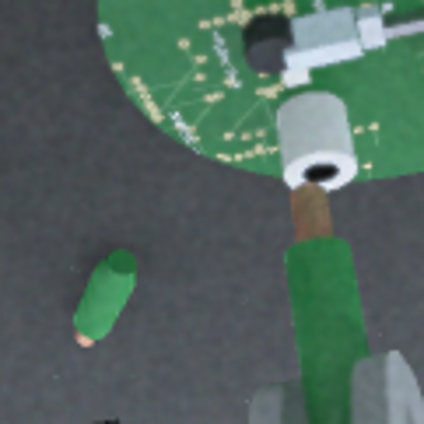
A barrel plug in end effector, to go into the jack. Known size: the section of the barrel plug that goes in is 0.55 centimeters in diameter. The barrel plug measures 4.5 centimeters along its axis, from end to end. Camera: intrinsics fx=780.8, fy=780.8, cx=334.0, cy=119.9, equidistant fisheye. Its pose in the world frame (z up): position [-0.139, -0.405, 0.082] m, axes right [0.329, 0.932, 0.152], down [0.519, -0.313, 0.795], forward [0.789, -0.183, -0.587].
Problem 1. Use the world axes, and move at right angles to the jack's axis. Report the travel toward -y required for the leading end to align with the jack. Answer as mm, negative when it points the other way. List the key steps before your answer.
Move to the right ≈ 2.5 mm, along [0.27, 0.96, 0.00]
Move away from the viewer ≈ 6.2 mm, along [0.96, -0.27, 0.00]
y: 2.5 × 0.96 + 6.2 × -0.27 = 0.7 mm
=> -0.7
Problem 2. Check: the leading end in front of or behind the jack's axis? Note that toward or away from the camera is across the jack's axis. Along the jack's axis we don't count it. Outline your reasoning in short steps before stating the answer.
Leading end at (307, 188), jack at (320, 172)
Gap along the axis ≈ 6.3 mm
Pushed straight in, it lands at (301, 154)
Its miss has a component of 21.5 px toward the viewer
Scale that way ≈ 3.45 px/mm
Offset = 21.5 / 3.45 = 6.2 mm
=> in front
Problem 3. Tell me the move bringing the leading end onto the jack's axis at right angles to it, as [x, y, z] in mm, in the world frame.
[6.7, 0.7, 0.0]
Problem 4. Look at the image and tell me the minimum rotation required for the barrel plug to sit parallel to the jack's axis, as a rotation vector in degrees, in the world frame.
[0, 0, 0]
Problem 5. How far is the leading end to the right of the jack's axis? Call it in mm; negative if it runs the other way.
-2.5
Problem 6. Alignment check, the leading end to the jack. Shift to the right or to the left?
right
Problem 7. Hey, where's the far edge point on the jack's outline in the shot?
(322, 182)
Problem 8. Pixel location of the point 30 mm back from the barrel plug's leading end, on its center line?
(337, 377)
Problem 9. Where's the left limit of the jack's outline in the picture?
(302, 175)
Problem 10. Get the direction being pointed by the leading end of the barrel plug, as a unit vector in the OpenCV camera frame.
[-0.15, -0.80, 0.59]
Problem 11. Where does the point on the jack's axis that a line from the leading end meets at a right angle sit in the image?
(326, 206)
